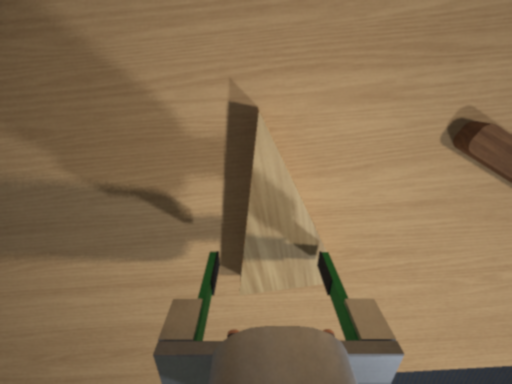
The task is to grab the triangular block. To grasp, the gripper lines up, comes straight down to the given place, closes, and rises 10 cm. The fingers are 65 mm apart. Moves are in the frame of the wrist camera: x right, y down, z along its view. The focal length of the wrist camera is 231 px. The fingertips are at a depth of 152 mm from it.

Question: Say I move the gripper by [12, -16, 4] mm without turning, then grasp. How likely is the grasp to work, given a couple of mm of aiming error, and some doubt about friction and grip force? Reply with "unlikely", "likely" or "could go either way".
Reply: likely
